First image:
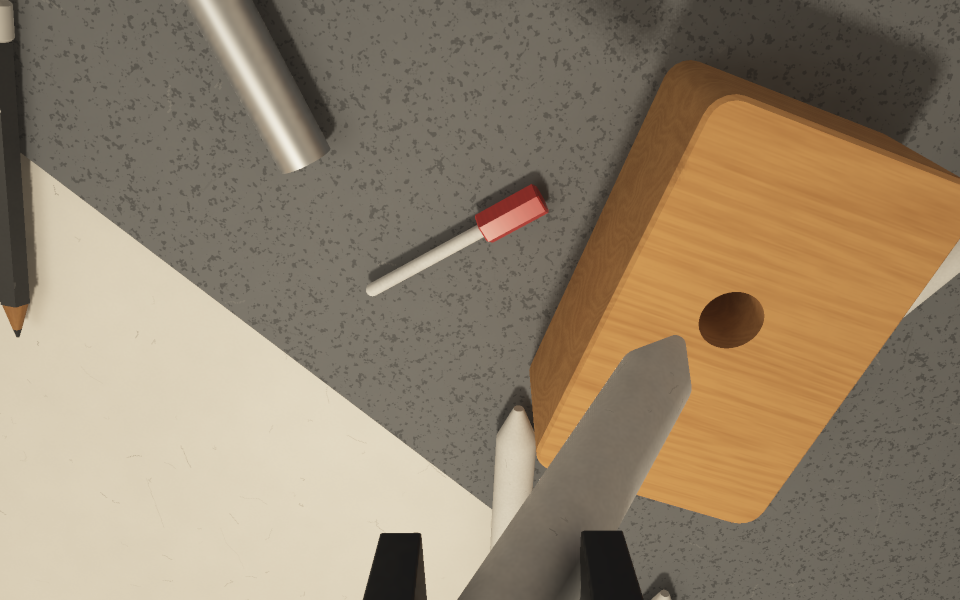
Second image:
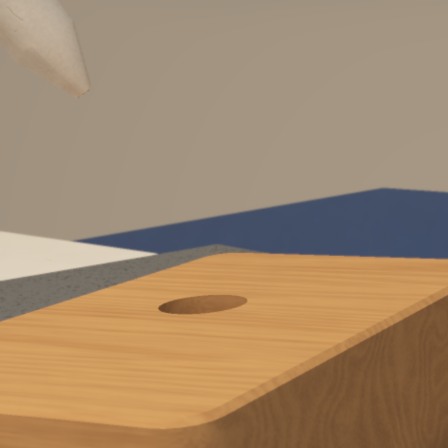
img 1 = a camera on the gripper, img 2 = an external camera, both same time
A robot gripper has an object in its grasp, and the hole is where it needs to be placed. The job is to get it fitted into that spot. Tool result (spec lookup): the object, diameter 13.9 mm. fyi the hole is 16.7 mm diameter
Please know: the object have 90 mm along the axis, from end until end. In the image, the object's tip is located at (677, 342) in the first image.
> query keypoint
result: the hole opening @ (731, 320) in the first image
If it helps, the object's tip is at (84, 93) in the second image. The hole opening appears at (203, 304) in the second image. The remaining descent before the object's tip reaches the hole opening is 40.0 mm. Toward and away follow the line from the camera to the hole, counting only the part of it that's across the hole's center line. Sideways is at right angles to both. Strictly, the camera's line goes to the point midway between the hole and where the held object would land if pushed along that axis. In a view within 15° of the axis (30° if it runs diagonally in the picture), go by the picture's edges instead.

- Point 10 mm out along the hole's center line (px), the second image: (198, 252)
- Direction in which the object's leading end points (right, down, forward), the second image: [0.55, 0.79, 0.27]
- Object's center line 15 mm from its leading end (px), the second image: (35, 29)
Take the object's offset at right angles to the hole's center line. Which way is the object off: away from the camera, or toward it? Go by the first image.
toward
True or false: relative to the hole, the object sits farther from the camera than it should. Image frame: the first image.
False
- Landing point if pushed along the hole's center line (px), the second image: (105, 289)
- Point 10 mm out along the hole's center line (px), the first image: (743, 340)
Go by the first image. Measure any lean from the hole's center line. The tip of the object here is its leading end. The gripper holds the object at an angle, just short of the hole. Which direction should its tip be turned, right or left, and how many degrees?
Left, 30 degrees
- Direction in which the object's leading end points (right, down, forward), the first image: [0.52, -0.51, 0.69]
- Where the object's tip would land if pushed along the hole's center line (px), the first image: (640, 258)
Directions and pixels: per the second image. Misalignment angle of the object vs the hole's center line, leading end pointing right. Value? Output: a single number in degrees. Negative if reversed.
32
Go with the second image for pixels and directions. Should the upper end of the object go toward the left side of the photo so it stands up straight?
No
